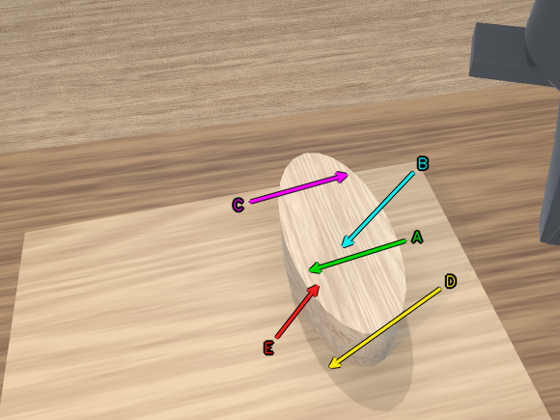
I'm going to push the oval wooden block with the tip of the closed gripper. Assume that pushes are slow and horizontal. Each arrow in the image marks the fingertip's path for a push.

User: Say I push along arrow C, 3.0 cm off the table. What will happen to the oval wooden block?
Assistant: It slides, and turns clockwise by about 35° (seen from above).
